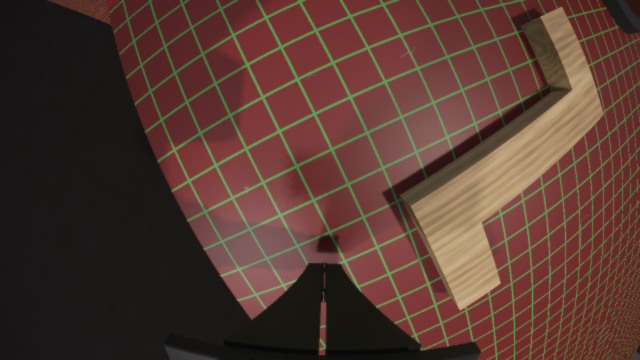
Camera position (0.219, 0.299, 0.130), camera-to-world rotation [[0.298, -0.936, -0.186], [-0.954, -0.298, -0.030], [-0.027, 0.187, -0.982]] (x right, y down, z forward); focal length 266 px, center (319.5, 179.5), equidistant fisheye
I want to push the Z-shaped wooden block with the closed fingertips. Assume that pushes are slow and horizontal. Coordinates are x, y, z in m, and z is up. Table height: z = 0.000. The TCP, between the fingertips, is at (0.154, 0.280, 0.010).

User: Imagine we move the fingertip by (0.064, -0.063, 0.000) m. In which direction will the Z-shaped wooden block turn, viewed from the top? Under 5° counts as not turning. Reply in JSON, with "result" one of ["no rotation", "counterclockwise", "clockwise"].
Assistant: {"result": "no rotation"}

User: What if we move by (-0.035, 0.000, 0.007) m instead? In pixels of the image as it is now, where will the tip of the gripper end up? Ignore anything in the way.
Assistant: (304, 324)

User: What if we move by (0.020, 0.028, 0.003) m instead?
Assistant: (279, 217)
